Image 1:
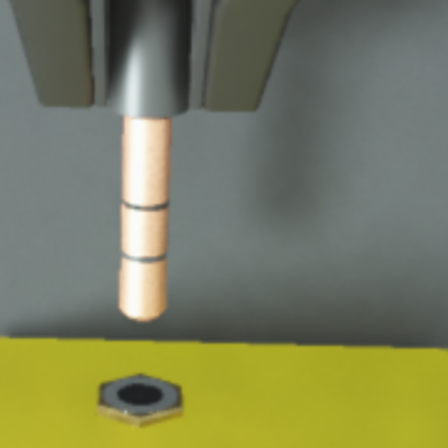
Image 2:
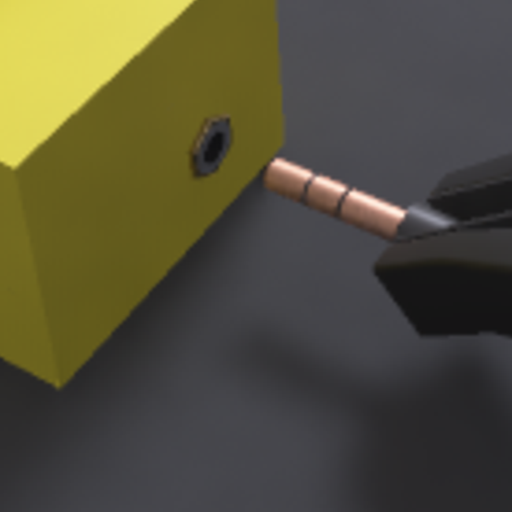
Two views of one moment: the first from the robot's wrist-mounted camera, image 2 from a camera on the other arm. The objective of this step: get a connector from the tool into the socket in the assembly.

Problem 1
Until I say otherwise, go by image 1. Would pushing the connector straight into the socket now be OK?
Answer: Yes. It's lined up and straight, so slide it straight in.
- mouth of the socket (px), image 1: (140, 394)
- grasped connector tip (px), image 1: (142, 313)
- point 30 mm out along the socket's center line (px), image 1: (145, 202)
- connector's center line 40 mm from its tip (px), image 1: (150, 30)
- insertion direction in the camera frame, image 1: [-0.02, 0.91, 0.42]
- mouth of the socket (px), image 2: (214, 147)
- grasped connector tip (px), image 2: (270, 172)
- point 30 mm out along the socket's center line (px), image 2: (346, 203)
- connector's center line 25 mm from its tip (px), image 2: (383, 220)
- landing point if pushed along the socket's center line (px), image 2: (214, 149)
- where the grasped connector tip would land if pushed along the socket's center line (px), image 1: (140, 393)
